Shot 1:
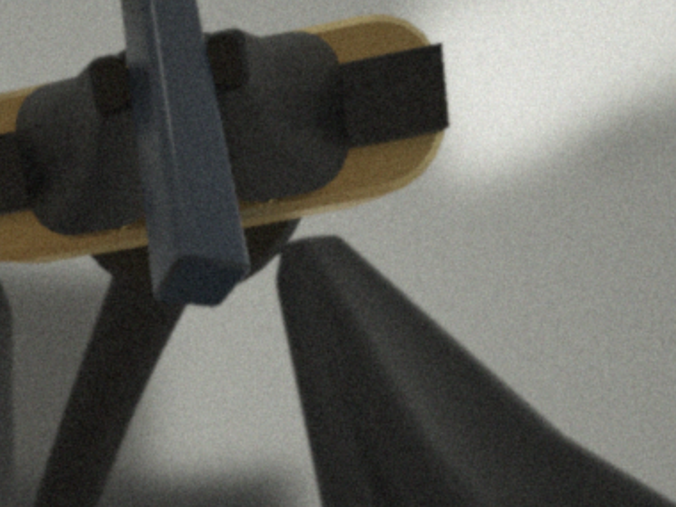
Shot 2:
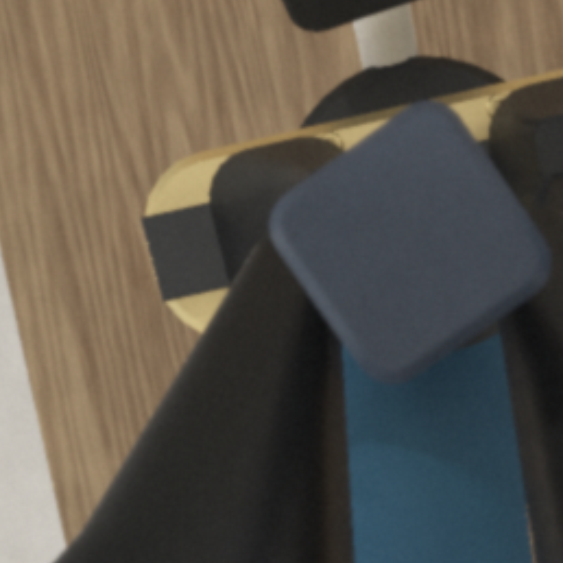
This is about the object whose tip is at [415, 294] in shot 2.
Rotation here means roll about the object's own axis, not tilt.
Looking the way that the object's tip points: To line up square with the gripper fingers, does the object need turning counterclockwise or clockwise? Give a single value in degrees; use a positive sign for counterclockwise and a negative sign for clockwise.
-29
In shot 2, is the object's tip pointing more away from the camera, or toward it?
away
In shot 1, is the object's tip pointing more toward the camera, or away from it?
toward
